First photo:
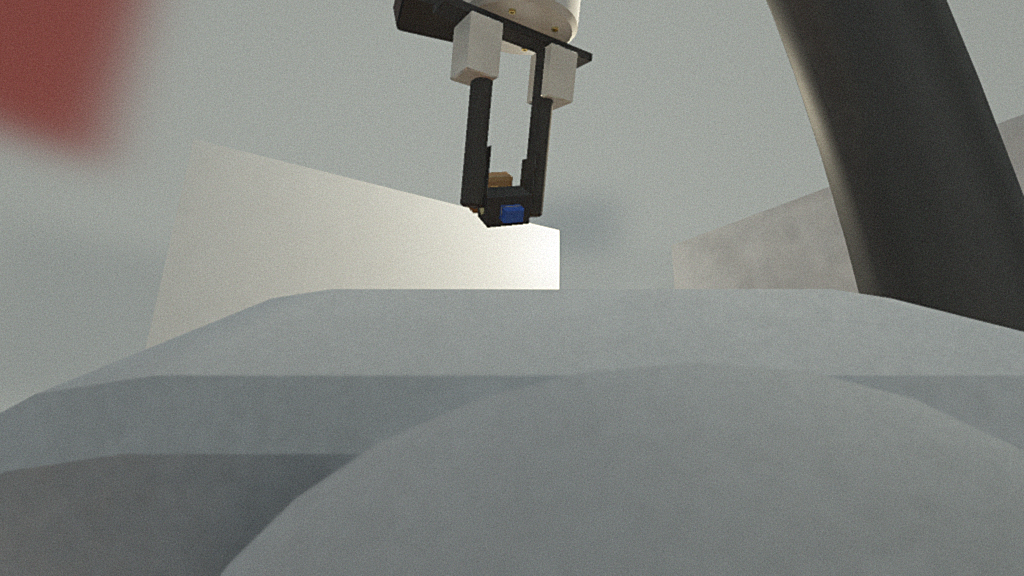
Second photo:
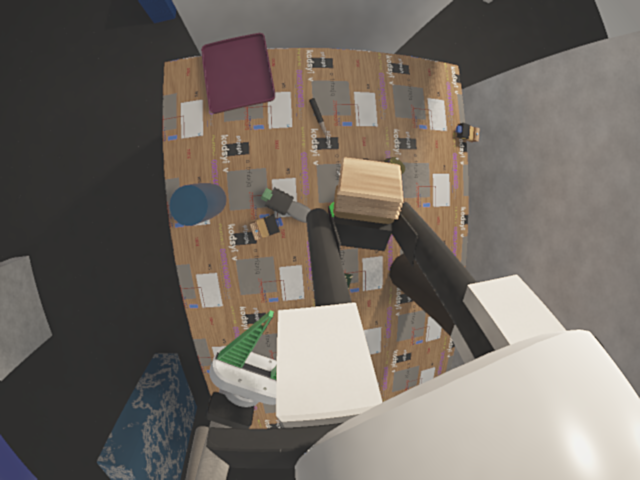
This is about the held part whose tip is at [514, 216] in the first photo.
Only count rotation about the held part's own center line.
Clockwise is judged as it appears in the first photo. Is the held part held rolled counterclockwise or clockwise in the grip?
counterclockwise
